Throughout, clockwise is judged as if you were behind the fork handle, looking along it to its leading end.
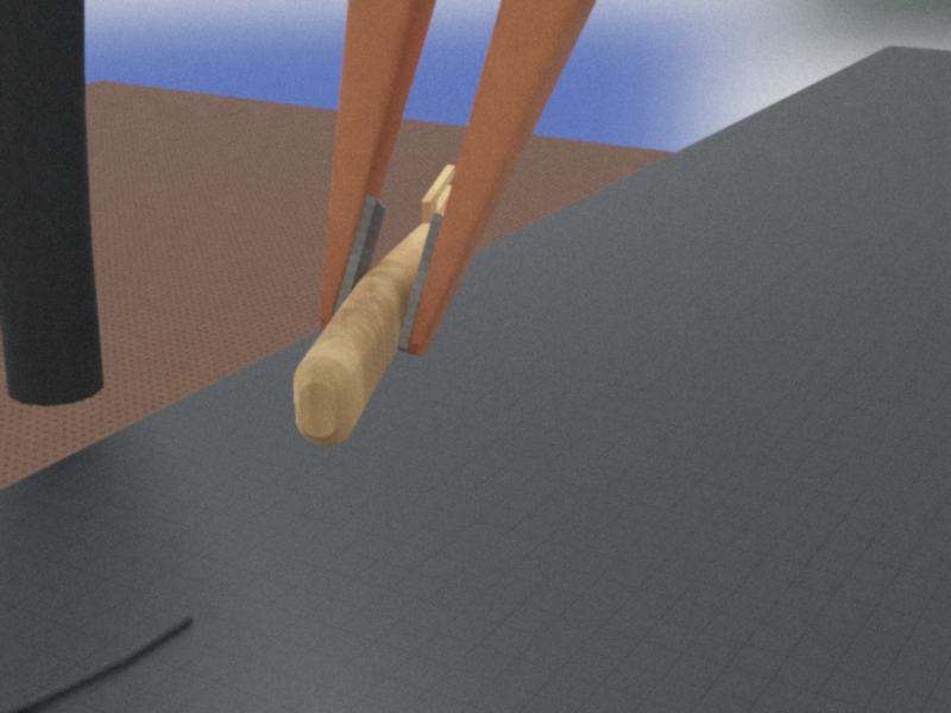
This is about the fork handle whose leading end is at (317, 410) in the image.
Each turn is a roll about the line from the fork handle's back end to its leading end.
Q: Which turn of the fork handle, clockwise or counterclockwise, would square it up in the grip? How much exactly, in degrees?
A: 12 deg counterclockwise
